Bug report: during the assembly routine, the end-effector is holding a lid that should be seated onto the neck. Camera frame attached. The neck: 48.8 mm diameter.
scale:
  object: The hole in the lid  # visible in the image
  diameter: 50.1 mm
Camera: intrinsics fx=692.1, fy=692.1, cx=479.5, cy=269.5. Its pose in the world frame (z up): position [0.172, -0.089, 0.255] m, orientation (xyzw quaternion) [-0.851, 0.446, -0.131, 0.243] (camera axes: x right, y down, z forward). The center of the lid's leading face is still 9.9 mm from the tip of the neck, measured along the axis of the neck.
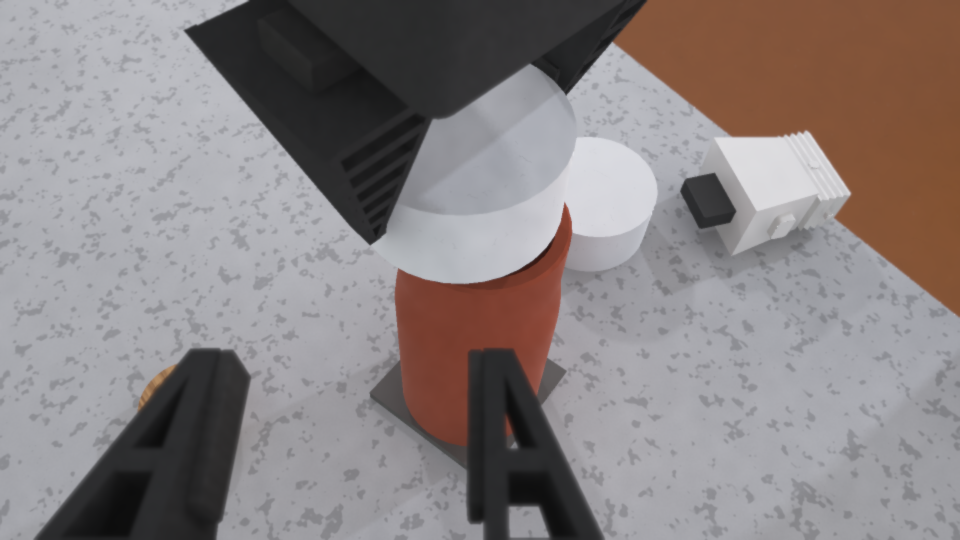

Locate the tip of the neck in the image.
[484, 218]
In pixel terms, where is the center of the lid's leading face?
[459, 197]
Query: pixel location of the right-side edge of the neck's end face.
[569, 224]
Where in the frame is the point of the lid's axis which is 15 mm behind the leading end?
[459, 157]
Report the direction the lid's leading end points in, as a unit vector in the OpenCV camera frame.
[-0.02, 0.56, 0.83]
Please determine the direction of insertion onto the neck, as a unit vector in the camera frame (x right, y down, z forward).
[-0.05, 0.58, 0.81]
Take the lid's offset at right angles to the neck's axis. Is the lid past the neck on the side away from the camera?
No
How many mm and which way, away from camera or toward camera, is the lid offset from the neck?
2 mm toward the camera.
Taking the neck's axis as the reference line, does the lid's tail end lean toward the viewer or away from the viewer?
toward
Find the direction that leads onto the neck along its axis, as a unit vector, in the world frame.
[-0.07, 0.00, -1.00]
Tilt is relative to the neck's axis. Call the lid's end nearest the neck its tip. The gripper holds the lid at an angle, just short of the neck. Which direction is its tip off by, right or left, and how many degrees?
Right, 1.6 degrees
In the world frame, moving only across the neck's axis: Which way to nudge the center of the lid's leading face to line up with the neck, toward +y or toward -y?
-y
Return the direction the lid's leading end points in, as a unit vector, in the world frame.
[-0.03, -0.01, -1.00]
